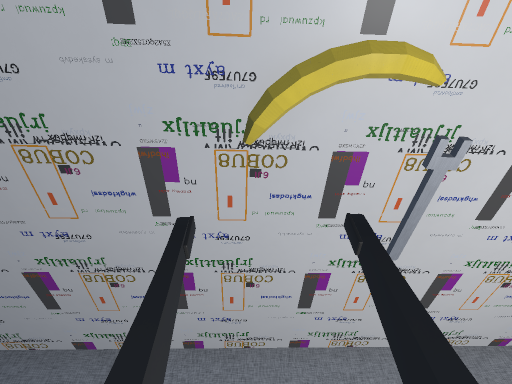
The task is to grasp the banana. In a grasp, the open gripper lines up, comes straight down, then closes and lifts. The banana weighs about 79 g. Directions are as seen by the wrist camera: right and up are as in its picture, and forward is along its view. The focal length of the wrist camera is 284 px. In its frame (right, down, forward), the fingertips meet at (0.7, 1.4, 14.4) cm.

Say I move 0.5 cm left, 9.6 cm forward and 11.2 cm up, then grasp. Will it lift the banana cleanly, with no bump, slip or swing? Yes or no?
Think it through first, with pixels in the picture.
Open fingertips: (213, 76) and (303, 76)
Their height above the table: 0.7 cm
Way in: a finger hits the banana at (309, 76).
Answer: No
